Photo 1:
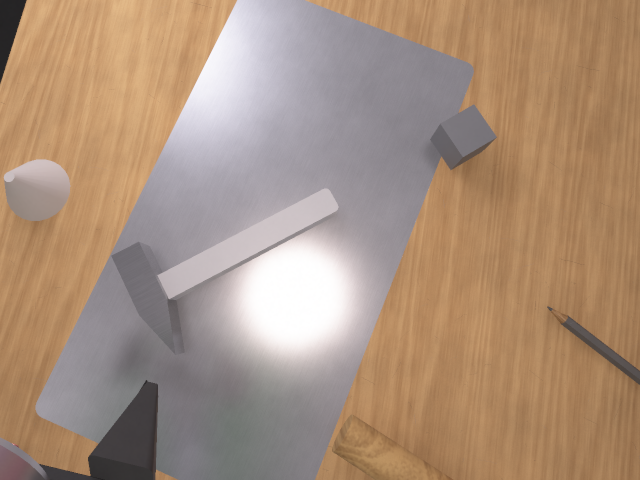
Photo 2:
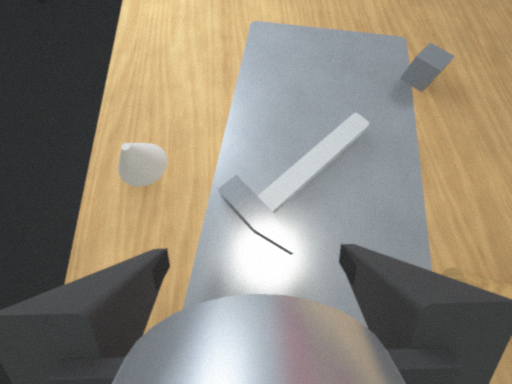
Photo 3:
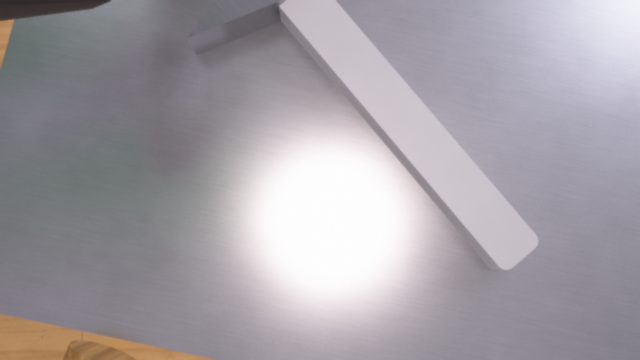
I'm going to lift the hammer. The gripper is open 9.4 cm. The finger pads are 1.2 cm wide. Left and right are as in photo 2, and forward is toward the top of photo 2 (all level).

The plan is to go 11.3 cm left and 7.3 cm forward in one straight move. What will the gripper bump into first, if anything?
Nothing
